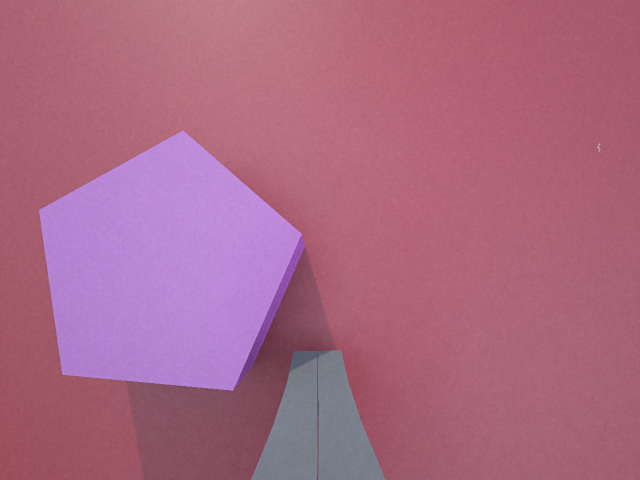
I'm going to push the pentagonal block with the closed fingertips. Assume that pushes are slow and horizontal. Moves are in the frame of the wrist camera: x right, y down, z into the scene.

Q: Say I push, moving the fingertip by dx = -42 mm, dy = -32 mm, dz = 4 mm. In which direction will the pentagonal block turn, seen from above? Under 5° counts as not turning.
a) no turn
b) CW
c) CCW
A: a

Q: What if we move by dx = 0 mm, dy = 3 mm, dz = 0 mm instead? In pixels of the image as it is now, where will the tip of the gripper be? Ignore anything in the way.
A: (317, 371)
